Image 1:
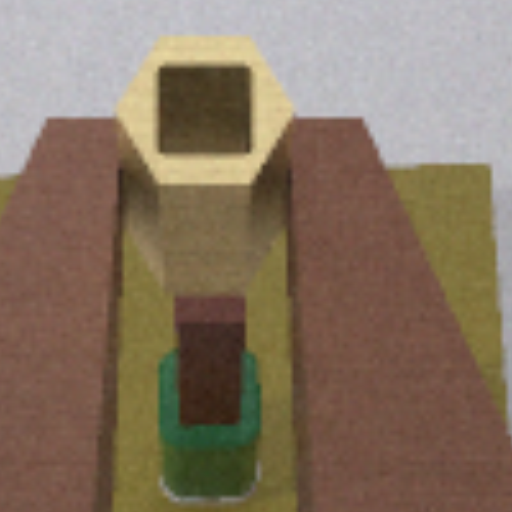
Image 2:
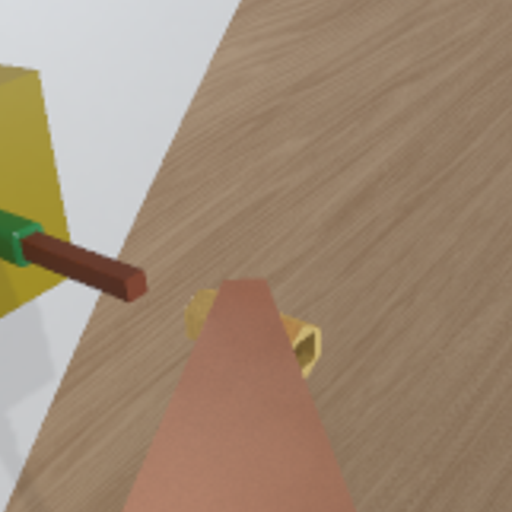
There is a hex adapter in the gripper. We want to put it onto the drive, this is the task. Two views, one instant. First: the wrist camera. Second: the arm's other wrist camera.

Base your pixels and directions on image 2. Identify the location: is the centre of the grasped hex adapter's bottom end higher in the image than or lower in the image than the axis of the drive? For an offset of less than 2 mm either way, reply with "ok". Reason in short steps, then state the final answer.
Leading end at [201, 313], drive at [136, 286]
Gap along the axis ≈ 21.8 mm
Pushed straight on, it lands at [133, 286]
Its miss has a component of 1.8 px toward the bottom of the picture
Scale that way ≈ 4.26 px/mm
Offset = 1.8 / 4.26 = 0.4 mm
Answer: ok
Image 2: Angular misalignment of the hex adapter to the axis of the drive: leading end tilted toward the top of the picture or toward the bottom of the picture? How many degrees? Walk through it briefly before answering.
Leading end at [201, 313]
20 mm back along its center line: [273, 340]
If it were straight, that would be at [273, 340]
The difference has a component of 0.0 px toward the top of the picture
At about 4.85 px/mm, that's 0.0 / 4.85 = 0.0 mm
Its rear end leans asin(0.0 / 20) = 0° that way
Answer: 0 degrees
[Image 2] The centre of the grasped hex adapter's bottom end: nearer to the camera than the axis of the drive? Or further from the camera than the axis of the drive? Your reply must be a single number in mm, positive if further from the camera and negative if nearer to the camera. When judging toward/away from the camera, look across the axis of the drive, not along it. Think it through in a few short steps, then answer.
Image 2: leading end at [201, 313], drive at [136, 286]
Image 1: leading end at [204, 228], drive at [209, 287]
Let g be the gap along the axis, d the offset away from image 2's camera, and s the offset downward in image 2
s ≈ 0.4 mm
In image 2 it looks 15.3 mm out along the axis: 0.74 g + 0.67 d = 15.3
In image 1 it looks -0.4 mm across the axis (right is positive): 0.64 d + 0.77 s = -0.4
Solving: g = 21.7 mm, d = -1.1 mm
Answer: -1.1
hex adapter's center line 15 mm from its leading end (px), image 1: [204, 169]
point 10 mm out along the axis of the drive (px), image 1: [210, 255]
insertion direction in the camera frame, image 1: [0.00, 0.36, 0.93]
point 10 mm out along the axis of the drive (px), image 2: [167, 298]
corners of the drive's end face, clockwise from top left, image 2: [125, 280], [144, 269], [148, 292], [129, 304]
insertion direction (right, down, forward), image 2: [-0.77, -0.26, 0.58]
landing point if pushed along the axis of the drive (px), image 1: [204, 300]
